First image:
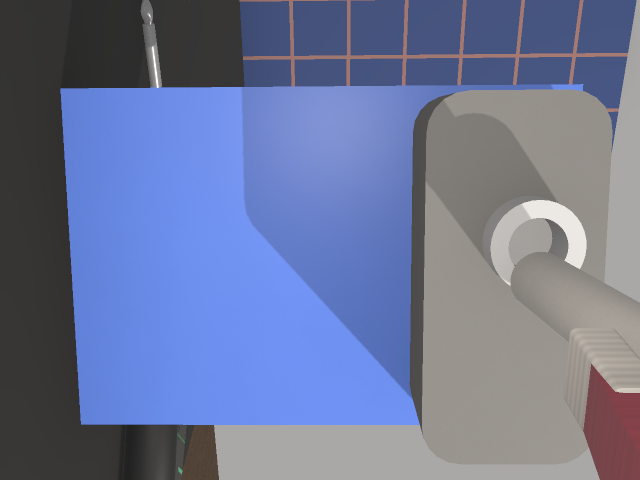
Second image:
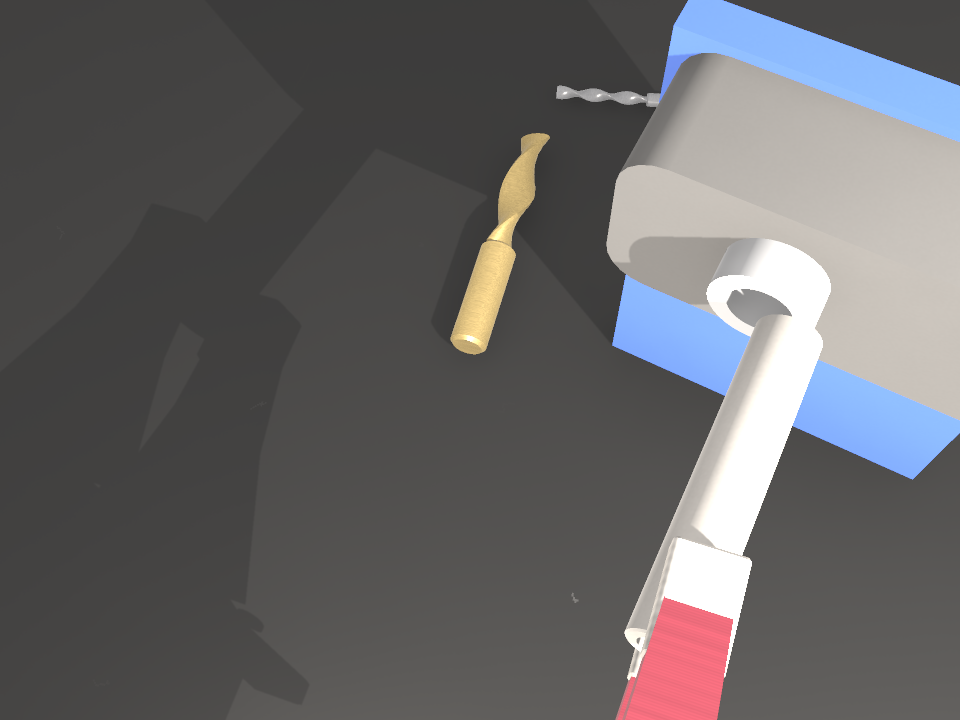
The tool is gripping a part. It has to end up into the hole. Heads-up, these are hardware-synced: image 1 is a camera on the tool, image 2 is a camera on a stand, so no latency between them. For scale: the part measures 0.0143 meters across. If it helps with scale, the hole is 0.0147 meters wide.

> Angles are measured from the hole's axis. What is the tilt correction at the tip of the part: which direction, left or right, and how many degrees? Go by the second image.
Right, 2°

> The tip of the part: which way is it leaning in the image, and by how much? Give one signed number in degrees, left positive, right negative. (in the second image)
2°

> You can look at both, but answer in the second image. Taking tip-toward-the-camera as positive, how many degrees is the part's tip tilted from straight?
-4 degrees

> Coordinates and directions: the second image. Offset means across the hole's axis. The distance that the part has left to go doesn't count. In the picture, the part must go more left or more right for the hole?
More left
